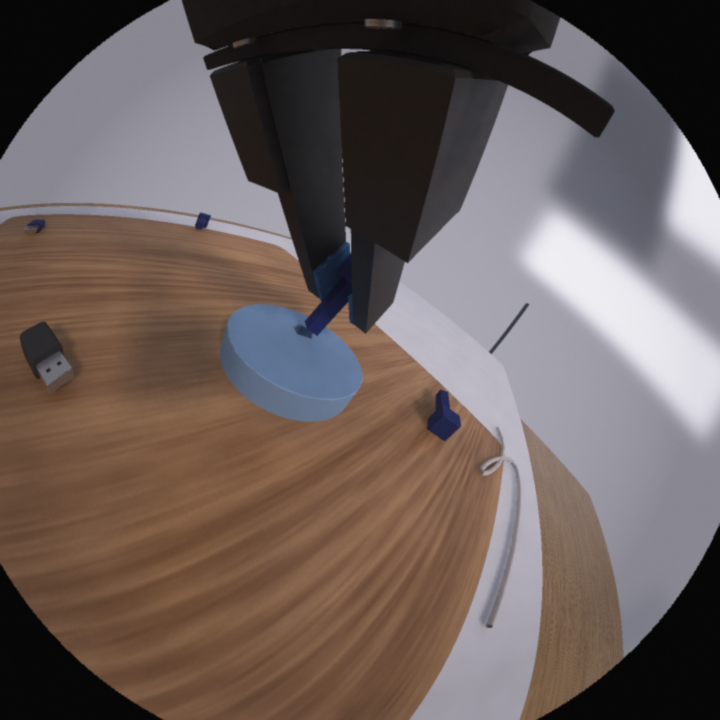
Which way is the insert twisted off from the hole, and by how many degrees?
Clockwise, 11°

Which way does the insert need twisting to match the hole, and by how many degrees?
Counterclockwise, 11°

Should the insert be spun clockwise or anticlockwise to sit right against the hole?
anticlockwise

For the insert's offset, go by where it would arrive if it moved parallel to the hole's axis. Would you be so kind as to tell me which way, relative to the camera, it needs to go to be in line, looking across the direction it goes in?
Away from the camera

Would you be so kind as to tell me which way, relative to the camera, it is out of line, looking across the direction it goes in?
Toward the camera

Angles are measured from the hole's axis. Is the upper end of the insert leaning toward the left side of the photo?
No

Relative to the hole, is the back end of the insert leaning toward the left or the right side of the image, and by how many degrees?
Toward the right side, 11 degrees

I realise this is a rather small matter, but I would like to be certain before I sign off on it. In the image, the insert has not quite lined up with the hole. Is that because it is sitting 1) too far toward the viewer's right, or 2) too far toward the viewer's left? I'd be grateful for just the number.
1
